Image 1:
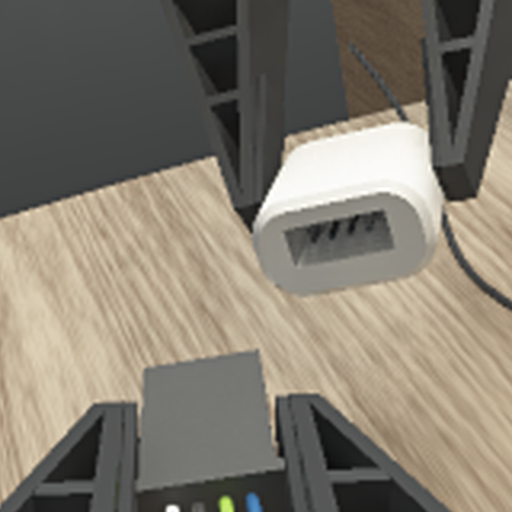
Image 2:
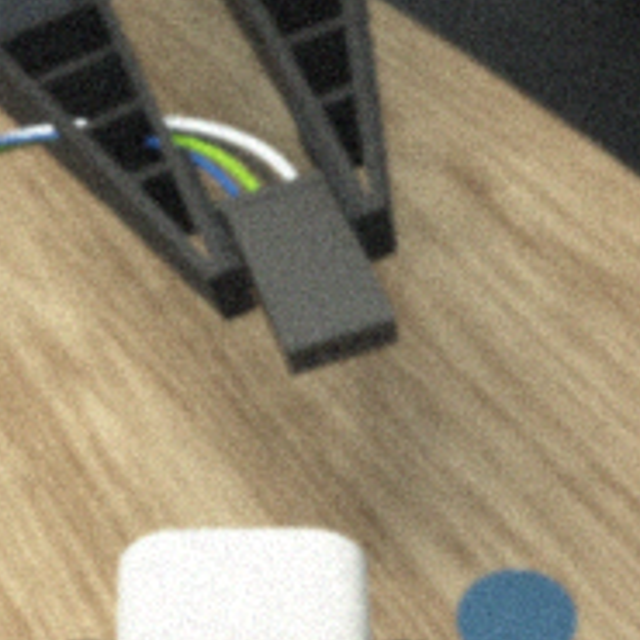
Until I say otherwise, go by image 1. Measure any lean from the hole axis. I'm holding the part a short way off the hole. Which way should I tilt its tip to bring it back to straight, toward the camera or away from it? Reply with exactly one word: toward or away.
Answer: toward
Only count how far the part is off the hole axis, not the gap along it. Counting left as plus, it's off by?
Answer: 8.7 mm
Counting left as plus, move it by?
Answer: -8.7 mm
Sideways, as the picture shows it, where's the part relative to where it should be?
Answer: Too far left
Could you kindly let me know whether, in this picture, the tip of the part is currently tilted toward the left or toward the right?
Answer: The tip is tilted toward the left.
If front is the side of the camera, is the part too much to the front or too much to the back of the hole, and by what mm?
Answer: Too much to the back, 7.7 mm.
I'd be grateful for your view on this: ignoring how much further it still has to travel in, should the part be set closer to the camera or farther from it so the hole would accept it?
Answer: closer
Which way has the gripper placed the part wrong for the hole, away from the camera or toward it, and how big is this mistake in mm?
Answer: Away from the camera, 7.7 mm.
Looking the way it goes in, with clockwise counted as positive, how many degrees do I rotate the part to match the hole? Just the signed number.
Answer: -9
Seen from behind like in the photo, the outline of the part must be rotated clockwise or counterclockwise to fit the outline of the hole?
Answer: counterclockwise
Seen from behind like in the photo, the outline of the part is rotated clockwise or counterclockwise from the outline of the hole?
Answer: clockwise
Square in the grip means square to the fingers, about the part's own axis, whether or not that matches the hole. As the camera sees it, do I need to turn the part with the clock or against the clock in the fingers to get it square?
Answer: with
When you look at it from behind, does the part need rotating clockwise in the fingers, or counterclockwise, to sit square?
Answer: clockwise
